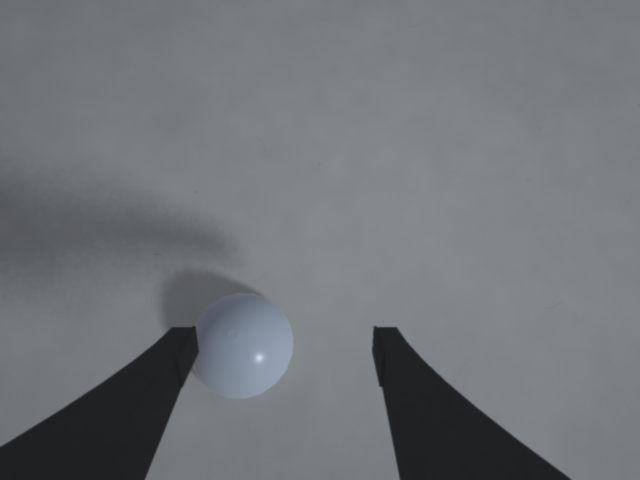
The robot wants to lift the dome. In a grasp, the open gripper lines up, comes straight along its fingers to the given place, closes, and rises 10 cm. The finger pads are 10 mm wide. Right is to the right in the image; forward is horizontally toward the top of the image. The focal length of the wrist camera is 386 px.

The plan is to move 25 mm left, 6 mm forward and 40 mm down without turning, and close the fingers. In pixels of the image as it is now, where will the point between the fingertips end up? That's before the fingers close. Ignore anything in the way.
(234, 340)

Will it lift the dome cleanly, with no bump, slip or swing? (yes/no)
yes
